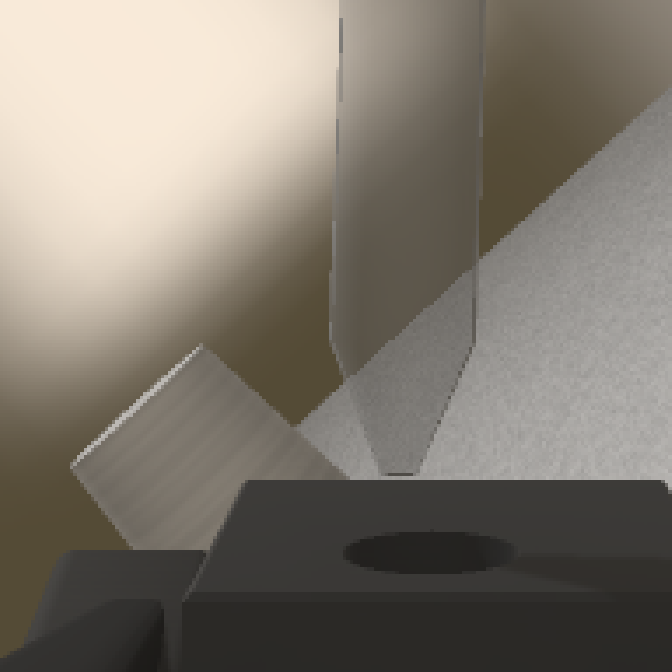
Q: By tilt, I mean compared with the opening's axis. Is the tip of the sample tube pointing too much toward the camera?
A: Yes
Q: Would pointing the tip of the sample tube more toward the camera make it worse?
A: Yes
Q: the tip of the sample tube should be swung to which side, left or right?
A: right
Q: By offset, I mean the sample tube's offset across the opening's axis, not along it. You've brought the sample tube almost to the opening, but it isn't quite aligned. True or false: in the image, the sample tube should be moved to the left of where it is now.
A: False
